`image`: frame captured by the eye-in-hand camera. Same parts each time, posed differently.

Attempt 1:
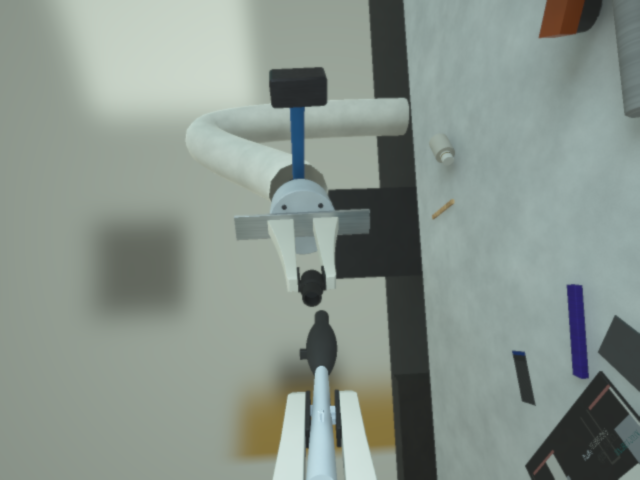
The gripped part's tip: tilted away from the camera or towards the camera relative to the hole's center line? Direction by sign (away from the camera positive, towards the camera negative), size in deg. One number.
-0.9
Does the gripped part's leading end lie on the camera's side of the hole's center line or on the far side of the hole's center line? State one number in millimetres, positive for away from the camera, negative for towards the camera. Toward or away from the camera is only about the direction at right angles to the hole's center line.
-0.3
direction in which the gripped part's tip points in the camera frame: [0.00, -0.37, 0.93]

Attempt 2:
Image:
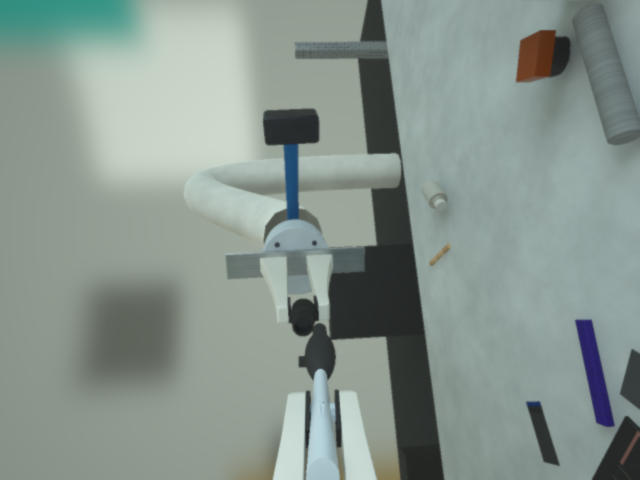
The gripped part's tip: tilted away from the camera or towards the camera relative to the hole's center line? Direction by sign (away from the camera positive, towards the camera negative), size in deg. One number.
-2.5
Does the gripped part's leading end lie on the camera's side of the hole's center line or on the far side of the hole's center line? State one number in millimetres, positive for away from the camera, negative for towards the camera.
1.6
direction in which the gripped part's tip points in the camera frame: [-0.02, -0.22, 0.97]

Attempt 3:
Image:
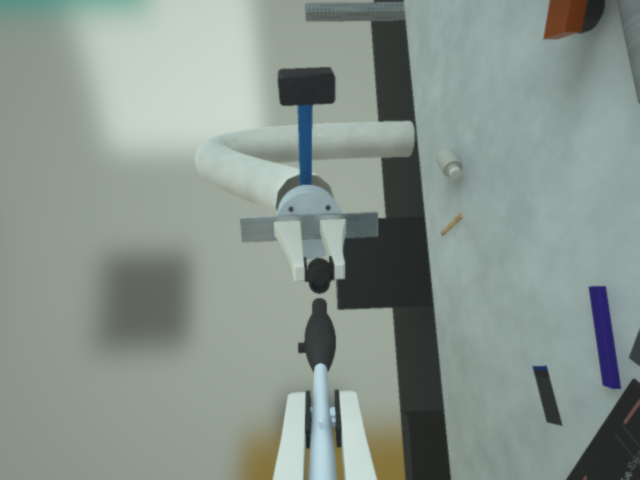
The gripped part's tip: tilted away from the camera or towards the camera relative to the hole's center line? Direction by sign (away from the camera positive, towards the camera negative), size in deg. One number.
-15.1
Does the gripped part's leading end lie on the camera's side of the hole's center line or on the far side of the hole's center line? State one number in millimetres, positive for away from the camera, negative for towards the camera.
5.7
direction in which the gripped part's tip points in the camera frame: [-0.02, -0.50, 0.86]

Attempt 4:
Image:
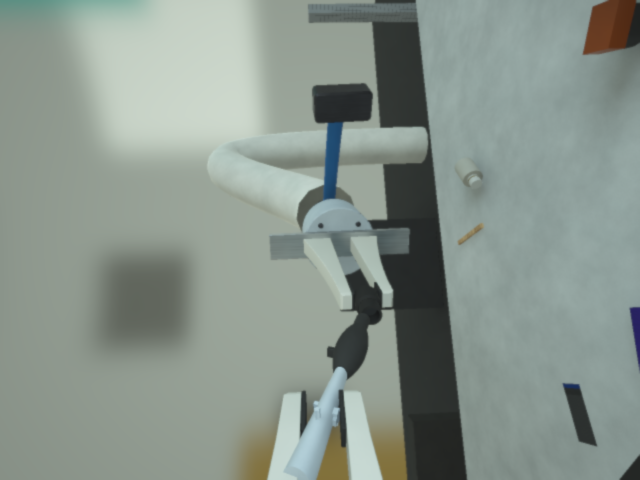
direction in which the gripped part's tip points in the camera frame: [0.33, -0.35, 0.88]

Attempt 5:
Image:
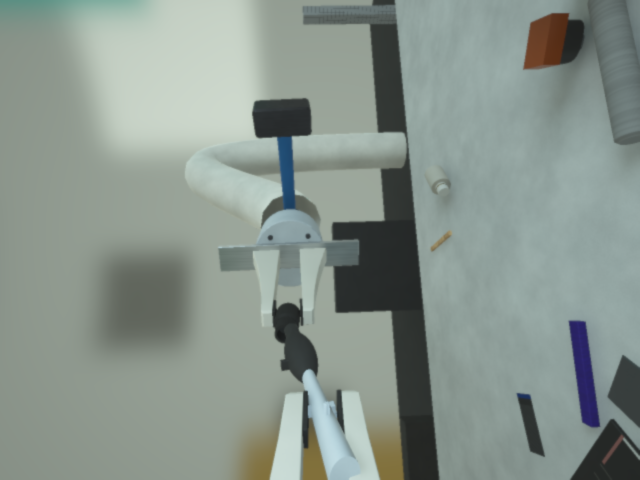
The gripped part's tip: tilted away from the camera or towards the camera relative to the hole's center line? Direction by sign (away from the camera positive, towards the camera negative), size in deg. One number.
3.4
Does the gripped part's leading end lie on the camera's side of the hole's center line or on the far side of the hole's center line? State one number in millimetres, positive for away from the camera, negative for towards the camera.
-4.1
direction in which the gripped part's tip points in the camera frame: [-0.27, -0.23, 0.94]

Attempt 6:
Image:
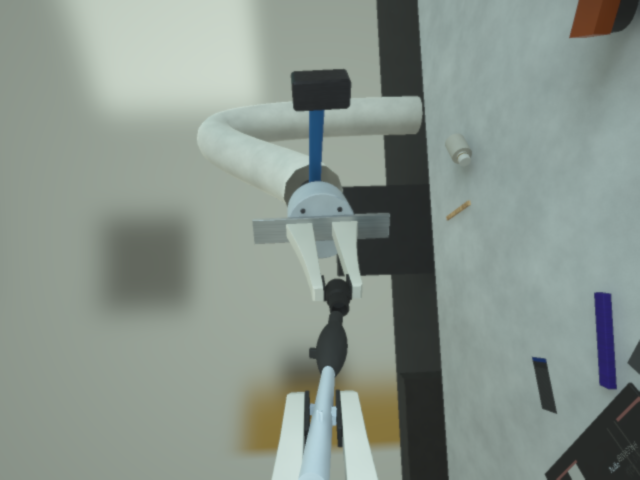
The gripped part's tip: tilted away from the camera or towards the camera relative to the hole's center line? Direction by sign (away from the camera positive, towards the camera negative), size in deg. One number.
1.0
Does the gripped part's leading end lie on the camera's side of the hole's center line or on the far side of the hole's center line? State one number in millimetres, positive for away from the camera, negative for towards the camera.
-3.6
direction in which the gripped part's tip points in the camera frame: [0.12, -0.36, 0.93]

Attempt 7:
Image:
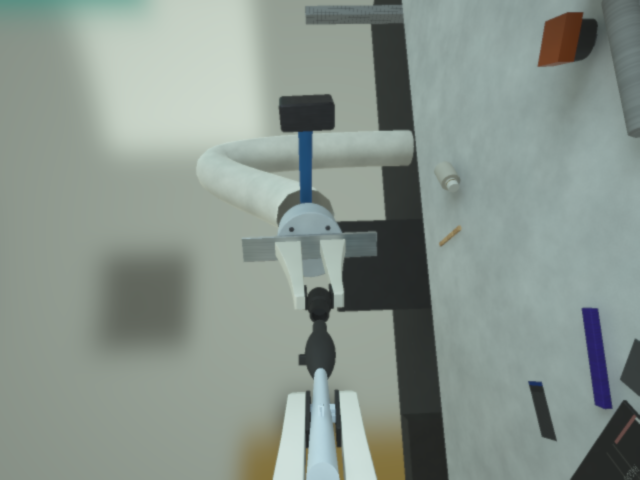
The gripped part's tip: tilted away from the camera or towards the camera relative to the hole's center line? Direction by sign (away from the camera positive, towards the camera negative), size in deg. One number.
0.0
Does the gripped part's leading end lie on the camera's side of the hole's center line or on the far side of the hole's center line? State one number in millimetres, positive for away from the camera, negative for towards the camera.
0.0
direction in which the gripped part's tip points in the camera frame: [-0.02, -0.26, 0.97]

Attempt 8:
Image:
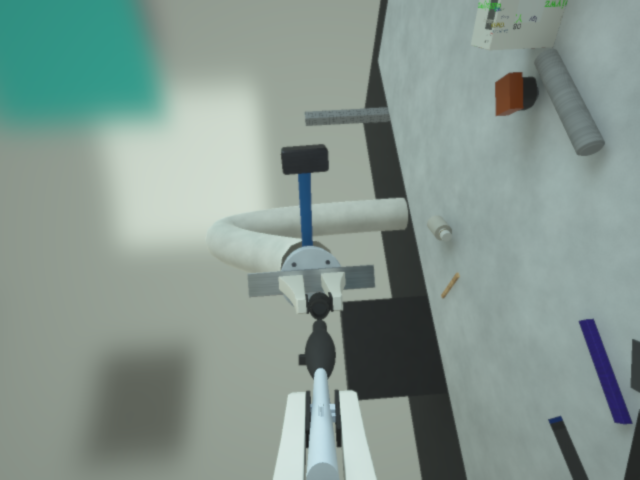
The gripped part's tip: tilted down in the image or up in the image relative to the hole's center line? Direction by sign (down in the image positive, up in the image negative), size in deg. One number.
-14.6
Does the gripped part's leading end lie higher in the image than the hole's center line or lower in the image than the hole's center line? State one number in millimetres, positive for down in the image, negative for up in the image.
2.2
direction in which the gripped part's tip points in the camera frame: [-0.02, -0.26, 0.97]
